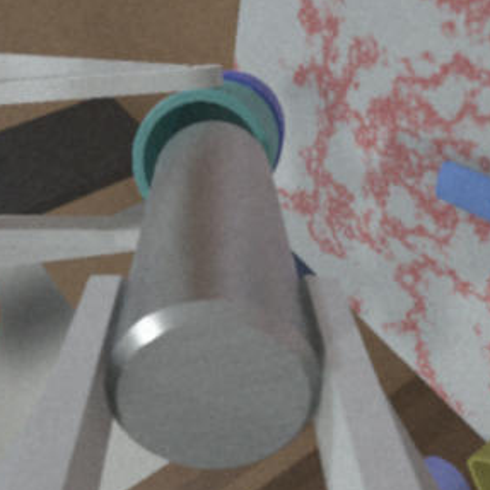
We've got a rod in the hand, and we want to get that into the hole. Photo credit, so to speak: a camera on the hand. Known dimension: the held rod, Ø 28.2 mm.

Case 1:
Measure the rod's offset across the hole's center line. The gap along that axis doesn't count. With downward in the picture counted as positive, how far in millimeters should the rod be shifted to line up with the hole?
-1.4 mm
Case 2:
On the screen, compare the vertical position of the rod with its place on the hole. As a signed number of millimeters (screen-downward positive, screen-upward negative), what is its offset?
+1.4 mm
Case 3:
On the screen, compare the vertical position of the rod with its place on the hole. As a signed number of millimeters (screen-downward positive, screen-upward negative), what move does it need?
-1.4 mm
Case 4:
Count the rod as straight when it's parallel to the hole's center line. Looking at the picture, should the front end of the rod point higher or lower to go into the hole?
lower
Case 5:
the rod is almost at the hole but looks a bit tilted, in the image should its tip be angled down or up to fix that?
its tip should be angled down.
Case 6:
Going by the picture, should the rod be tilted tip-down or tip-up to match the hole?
tip-down
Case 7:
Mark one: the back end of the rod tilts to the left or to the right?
right
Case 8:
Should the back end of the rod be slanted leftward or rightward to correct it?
It should be slanted leftward.
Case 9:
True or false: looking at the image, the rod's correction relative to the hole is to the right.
False
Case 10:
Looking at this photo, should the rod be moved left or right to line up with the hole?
It should be moved left.
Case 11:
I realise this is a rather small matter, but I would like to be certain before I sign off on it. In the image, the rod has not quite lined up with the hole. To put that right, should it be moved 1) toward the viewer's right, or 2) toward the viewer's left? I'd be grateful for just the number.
2
